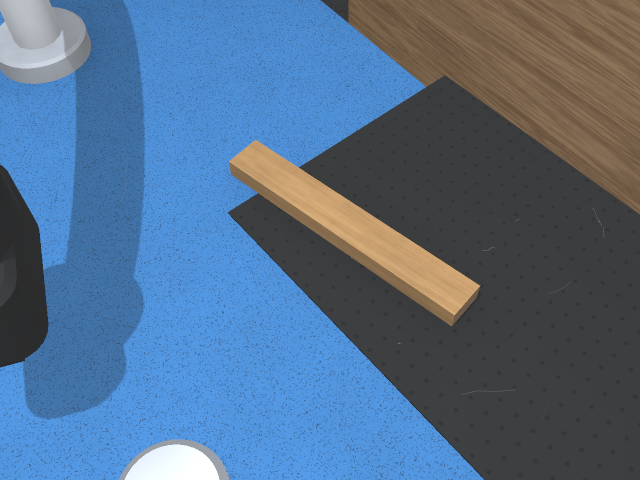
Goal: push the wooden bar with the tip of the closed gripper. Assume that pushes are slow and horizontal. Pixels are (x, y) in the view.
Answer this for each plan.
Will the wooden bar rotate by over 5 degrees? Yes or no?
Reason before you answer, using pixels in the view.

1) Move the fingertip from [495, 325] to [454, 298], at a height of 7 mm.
Center of mass: [345, 225]
The line of the push goes through the center of mass.
That leaves almost no lever to turn it.
Answer: No
